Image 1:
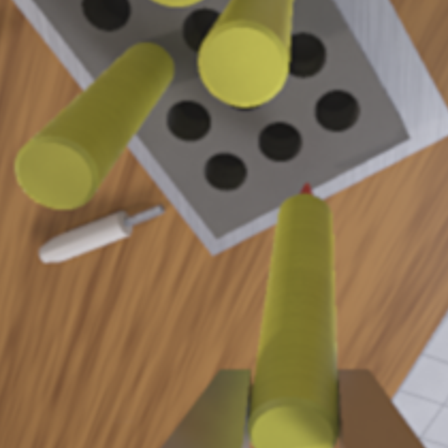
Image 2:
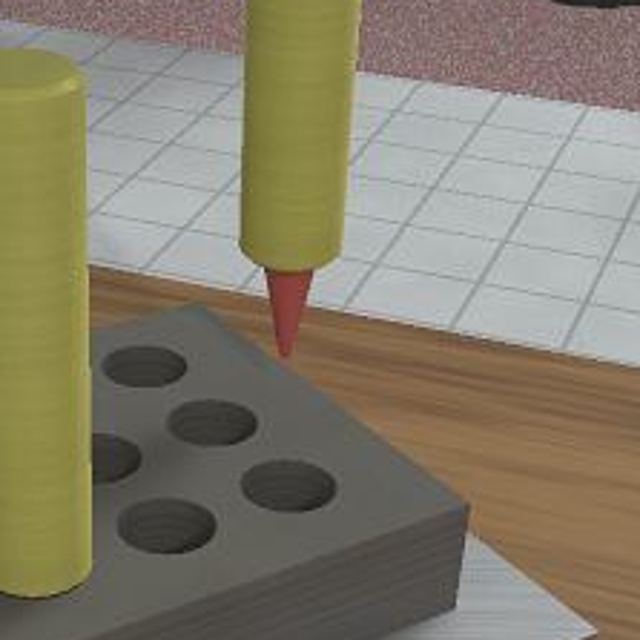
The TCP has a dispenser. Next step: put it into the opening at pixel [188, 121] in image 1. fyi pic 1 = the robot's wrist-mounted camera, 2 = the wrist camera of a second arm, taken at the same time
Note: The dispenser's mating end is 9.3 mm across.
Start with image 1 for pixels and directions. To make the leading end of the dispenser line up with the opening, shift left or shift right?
left
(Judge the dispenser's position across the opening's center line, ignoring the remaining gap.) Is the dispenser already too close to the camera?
No
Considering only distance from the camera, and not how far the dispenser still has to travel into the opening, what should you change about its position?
Move it closer to the camera
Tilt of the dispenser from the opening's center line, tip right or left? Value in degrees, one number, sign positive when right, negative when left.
2
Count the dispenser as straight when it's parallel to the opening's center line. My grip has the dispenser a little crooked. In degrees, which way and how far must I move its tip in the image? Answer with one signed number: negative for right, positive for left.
2°
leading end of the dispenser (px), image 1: (307, 185)
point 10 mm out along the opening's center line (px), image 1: (182, 133)
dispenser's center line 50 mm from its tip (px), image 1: (301, 282)
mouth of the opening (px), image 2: (166, 525)
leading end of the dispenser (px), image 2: (285, 356)
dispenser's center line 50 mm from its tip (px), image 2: (300, 61)
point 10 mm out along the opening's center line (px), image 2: (167, 469)
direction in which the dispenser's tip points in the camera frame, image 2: [0.01, 0.78, 0.62]
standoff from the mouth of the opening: 7.5 mm
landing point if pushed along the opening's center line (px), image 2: (282, 395)
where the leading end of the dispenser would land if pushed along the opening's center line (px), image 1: (306, 174)
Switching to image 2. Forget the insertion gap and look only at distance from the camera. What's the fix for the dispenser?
Move it toward the camera.
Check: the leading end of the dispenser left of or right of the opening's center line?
right
